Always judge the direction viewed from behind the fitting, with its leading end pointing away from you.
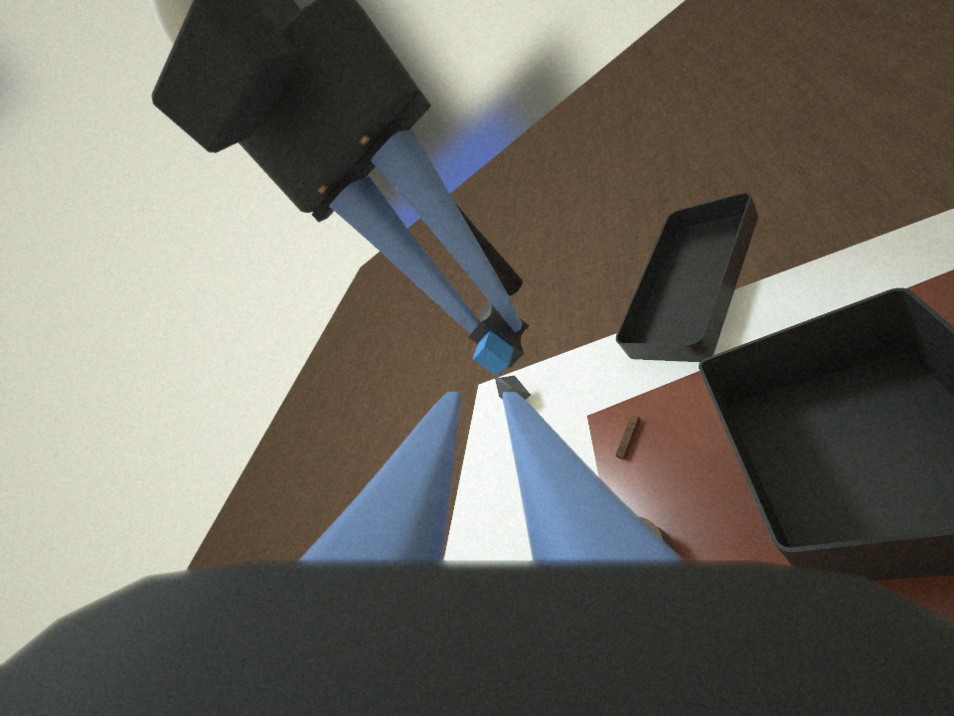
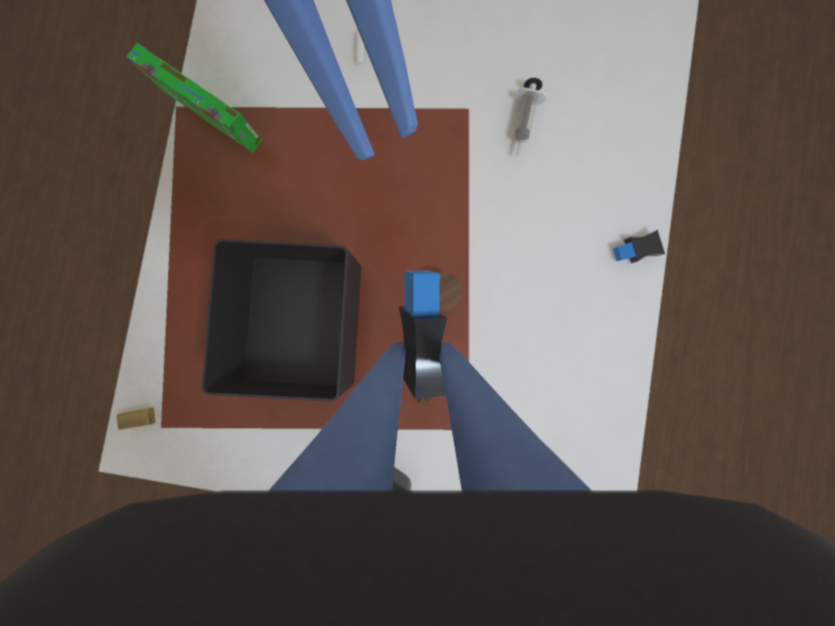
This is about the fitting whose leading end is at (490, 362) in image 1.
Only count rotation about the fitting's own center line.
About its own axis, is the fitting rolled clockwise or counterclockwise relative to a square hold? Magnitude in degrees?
clockwise, 15.2°
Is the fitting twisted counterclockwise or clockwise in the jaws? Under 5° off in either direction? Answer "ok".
clockwise
